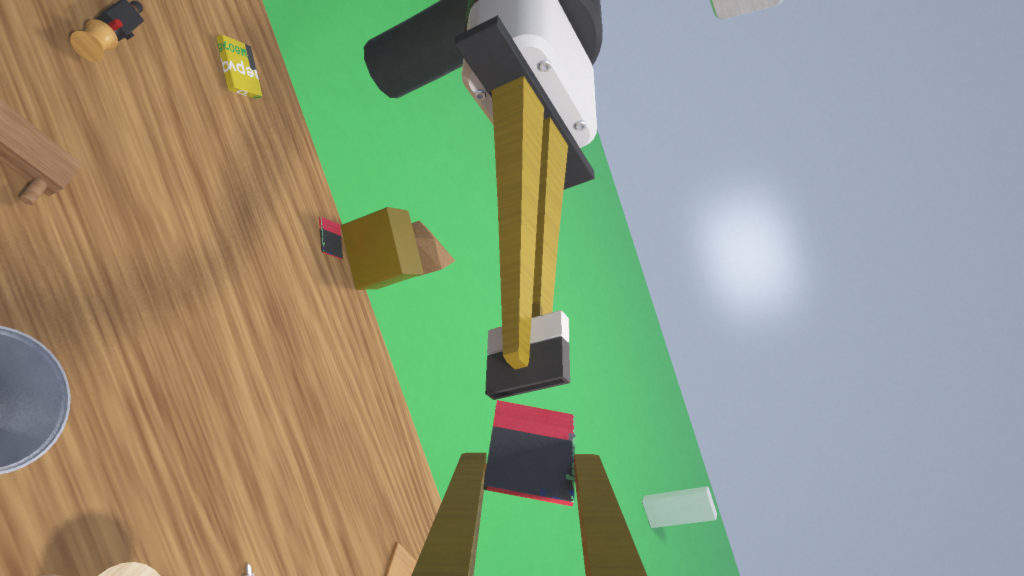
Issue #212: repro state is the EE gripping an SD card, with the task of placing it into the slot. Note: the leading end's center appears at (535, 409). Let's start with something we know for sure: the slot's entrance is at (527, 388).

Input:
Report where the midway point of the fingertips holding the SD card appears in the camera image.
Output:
(530, 460)
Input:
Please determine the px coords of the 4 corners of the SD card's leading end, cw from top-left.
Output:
(497, 399), (575, 414), (574, 419), (495, 404)
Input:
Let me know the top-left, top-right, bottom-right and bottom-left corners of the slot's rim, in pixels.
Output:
(490, 394), (561, 378), (565, 382), (494, 398)
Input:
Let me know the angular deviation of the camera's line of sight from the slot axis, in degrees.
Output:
64
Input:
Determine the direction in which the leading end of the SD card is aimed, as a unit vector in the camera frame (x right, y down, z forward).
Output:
[0.09, -0.56, 0.82]
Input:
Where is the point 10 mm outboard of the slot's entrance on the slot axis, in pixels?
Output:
(526, 418)
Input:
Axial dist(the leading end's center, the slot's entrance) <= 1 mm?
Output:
No
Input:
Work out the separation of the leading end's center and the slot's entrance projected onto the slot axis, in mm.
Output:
7.7
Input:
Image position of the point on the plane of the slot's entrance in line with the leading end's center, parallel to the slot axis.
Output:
(535, 386)
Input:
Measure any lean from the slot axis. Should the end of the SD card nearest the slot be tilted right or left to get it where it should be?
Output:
left
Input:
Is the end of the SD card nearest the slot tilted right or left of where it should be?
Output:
right
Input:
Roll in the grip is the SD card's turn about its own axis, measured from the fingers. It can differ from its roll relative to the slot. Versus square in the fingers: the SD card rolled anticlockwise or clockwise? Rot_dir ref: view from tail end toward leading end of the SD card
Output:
Clockwise
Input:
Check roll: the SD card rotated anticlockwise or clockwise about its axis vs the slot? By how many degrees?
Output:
38 degrees clockwise
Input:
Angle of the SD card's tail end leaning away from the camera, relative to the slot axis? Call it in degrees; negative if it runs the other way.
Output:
-22
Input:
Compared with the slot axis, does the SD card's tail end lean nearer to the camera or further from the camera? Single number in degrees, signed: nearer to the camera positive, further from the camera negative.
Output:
22
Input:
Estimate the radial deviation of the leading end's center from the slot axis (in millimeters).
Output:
3.3
